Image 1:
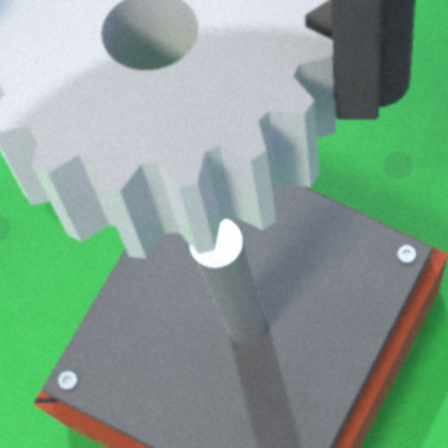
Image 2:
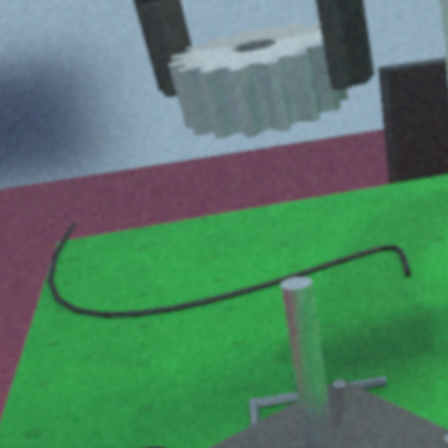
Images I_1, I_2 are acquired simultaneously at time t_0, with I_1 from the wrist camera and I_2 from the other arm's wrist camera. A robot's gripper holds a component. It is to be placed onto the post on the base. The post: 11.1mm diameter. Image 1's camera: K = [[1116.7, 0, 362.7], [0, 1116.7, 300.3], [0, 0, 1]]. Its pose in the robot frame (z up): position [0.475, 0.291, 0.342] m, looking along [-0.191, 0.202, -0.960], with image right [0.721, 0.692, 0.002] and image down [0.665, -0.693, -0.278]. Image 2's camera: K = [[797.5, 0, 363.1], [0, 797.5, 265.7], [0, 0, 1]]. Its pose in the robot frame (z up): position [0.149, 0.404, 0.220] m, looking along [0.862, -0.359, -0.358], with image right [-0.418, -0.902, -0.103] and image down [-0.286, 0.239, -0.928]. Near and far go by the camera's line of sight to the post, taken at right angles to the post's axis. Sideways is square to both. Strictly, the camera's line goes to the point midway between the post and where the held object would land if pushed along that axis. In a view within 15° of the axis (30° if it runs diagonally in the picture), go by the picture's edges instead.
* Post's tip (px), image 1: (215, 242)
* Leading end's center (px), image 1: (171, 109)
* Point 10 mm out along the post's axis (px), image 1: (209, 226)
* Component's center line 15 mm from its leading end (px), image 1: (155, 52)
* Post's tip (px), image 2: (296, 283)
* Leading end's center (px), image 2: (267, 108)
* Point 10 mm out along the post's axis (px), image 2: (292, 256)
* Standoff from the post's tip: 61.7 mm
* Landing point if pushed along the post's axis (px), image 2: (293, 284)
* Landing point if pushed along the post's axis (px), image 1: (218, 237)
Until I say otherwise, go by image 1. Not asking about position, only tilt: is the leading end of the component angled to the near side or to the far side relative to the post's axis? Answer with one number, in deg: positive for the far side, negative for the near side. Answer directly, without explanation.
-8
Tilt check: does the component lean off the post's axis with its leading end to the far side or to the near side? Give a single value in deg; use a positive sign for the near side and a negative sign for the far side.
8
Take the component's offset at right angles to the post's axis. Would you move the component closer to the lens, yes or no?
Yes
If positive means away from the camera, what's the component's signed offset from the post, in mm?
+0.7 mm
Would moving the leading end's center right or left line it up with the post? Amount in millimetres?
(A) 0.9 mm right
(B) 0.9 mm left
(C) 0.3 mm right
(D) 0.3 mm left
B
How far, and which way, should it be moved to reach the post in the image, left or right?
0.9 mm left
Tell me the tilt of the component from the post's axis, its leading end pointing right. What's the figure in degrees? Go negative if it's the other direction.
-3
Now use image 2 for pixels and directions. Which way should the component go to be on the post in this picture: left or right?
right
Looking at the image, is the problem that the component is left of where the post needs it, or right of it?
It's left of it.
